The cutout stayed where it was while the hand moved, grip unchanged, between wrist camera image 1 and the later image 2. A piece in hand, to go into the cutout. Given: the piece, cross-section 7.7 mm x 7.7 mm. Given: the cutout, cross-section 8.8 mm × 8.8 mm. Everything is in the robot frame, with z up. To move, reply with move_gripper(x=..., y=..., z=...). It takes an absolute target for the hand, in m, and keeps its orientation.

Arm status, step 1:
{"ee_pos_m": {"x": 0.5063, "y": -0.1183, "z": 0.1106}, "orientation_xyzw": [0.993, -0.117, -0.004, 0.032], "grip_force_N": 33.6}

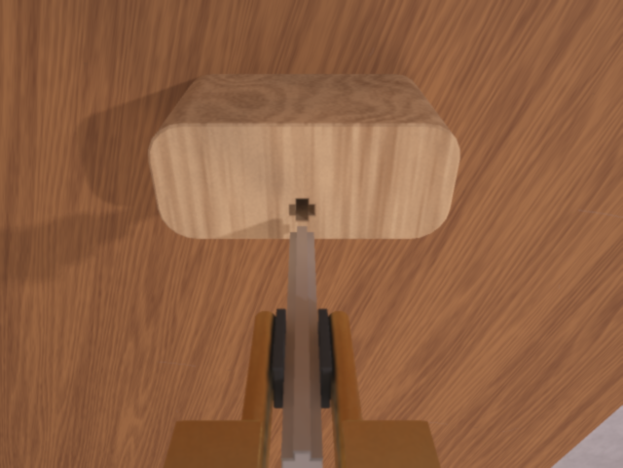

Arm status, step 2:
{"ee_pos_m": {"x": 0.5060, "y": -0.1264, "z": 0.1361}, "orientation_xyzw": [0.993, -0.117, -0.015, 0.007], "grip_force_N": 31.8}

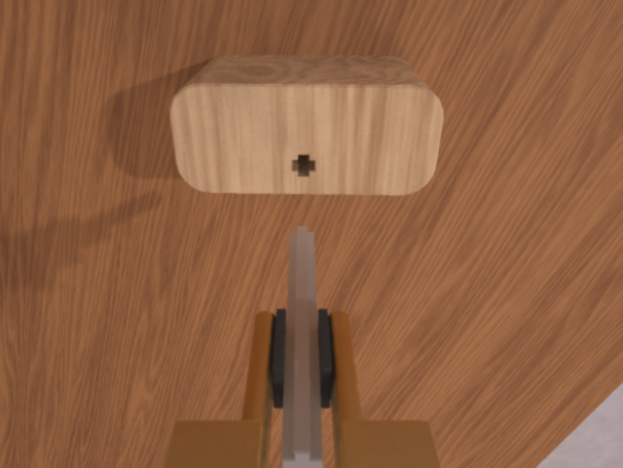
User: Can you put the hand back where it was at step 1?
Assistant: move_gripper(x=0.5063, y=-0.1183, z=0.1106)

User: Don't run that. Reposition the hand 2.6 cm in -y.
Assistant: move_gripper(x=0.5060, y=-0.1524, z=0.1361)
